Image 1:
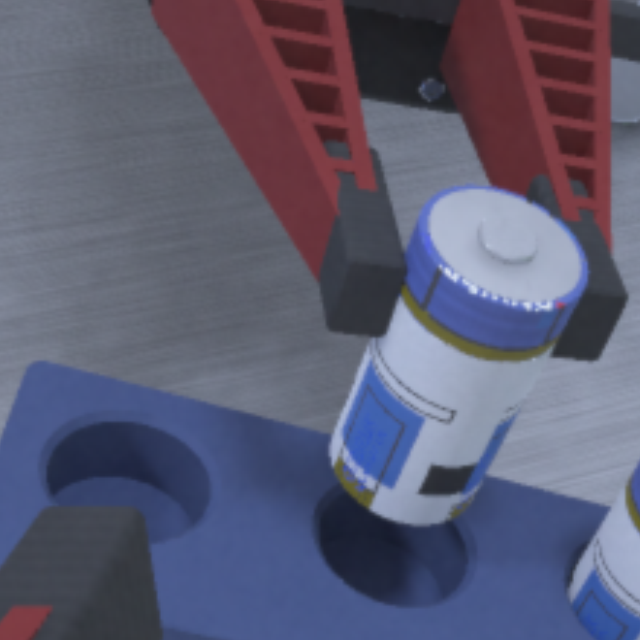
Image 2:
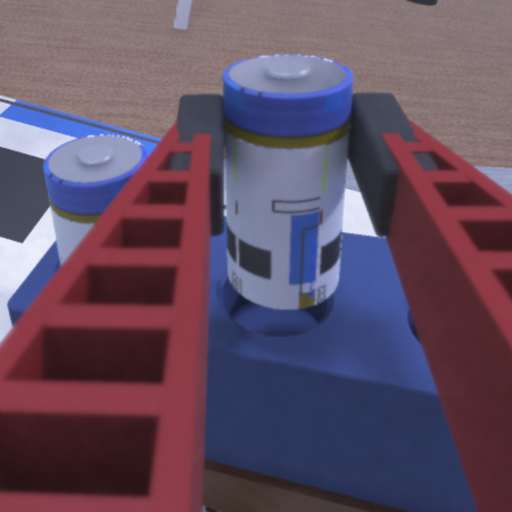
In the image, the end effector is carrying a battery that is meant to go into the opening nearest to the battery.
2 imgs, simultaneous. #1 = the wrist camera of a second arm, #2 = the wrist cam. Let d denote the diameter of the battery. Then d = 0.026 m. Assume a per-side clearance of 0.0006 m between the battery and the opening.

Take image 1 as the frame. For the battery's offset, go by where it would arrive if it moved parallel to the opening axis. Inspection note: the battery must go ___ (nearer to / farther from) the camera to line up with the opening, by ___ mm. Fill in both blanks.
Nearer to, 5.2 mm
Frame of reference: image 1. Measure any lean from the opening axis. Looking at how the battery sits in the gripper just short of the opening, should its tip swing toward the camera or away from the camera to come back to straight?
Its tip should swing 2° toward the camera.
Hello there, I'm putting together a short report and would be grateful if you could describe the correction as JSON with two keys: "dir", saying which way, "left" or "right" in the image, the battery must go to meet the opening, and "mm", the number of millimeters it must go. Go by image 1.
{"dir": "right", "mm": 3.8}
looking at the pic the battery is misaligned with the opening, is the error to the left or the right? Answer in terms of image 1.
to the left
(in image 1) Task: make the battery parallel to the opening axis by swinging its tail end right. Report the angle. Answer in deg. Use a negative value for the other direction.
-1
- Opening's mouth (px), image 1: (396, 539)
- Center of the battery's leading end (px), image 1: (403, 465)
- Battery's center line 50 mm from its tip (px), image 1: (505, 244)
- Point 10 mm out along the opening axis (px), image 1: (412, 502)
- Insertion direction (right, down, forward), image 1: [-0.31, 0.62, 0.72]
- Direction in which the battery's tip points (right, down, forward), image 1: [-0.33, 0.59, 0.74]
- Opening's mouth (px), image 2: (274, 291)
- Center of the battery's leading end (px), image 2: (282, 271)
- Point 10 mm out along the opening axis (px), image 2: (275, 260)
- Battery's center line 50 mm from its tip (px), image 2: (286, 72)
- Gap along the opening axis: 12.0 mm
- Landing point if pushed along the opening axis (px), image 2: (280, 309)
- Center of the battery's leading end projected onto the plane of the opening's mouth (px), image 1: (384, 511)
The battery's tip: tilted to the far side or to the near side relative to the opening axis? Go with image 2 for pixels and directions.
Near side
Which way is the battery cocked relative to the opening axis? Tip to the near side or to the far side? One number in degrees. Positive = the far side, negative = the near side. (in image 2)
-2
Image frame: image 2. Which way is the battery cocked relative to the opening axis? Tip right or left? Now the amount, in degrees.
Right, 1°
